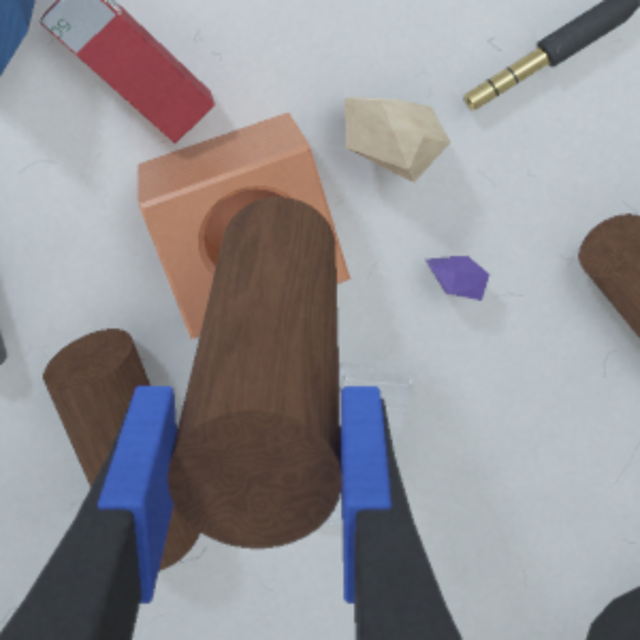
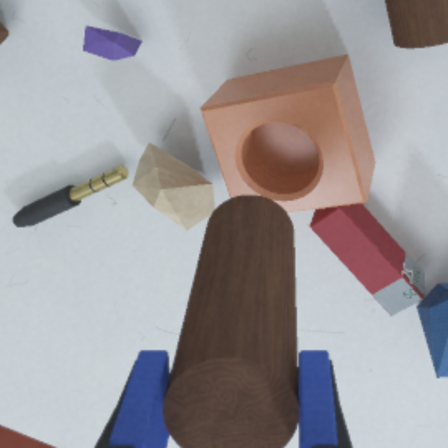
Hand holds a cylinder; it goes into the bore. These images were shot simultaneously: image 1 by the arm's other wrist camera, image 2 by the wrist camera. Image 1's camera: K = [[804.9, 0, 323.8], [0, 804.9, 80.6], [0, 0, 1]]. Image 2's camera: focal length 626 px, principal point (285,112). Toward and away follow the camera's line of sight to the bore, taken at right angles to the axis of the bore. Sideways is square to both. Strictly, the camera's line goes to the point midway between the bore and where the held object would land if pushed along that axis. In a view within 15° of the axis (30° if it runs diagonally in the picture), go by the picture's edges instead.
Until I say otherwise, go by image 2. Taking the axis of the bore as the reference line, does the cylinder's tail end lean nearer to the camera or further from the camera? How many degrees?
Nearer, 9 deg
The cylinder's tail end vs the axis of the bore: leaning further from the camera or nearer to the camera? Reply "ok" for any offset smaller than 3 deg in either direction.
Nearer
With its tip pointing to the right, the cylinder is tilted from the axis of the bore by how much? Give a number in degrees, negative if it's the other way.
-10
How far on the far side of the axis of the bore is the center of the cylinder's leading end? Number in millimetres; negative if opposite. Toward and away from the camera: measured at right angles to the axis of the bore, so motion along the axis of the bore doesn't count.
10.9
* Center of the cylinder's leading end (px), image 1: (279,248)
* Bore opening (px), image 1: (254,238)
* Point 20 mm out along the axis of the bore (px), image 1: (266,272)
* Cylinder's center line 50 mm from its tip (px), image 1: (264,390)
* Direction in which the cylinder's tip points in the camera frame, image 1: [0.00, -0.32, 0.95]
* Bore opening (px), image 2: (278,161)
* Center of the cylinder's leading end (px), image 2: (250,234)
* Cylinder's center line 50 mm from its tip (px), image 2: (238,344)
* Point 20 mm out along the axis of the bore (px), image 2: (263,189)
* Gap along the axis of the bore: 29.2 mm
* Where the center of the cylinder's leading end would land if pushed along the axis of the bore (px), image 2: (273,189)
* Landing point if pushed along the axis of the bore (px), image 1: (260,200)
